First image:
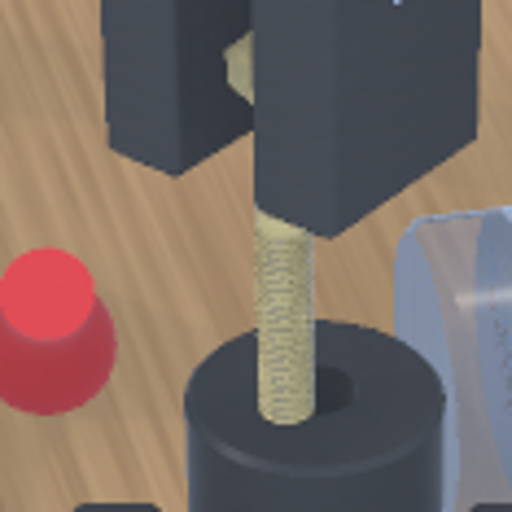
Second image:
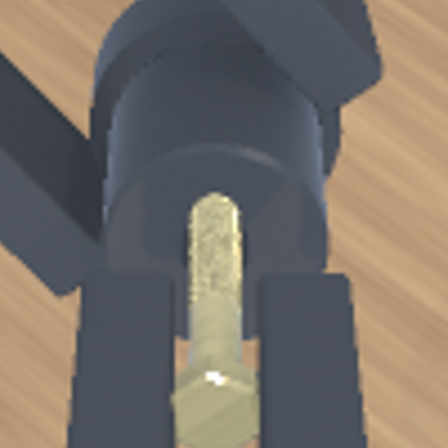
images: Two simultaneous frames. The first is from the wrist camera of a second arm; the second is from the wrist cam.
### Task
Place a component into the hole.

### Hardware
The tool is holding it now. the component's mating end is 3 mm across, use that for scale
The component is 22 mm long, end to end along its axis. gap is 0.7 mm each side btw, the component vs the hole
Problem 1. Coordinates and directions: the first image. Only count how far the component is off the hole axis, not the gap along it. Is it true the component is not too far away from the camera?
Yes

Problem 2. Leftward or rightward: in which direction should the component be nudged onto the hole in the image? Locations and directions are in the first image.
Rightward
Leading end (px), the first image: [286, 408]
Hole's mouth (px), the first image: [314, 389]
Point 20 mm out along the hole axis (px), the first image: [312, 57]
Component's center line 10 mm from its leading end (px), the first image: [284, 247]
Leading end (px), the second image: [215, 215]
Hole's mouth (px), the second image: [215, 248]
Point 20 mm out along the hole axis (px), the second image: [214, 437]
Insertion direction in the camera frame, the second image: [0.05, -0.35, 0.94]
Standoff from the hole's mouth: 0 mm
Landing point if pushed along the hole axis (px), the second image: [215, 214]
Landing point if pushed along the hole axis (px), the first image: [286, 410]

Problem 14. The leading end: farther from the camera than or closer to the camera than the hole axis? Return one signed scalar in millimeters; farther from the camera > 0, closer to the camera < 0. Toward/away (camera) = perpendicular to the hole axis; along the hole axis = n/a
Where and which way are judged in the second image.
-2

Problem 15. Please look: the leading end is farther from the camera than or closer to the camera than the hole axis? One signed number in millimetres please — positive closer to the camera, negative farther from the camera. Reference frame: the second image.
2
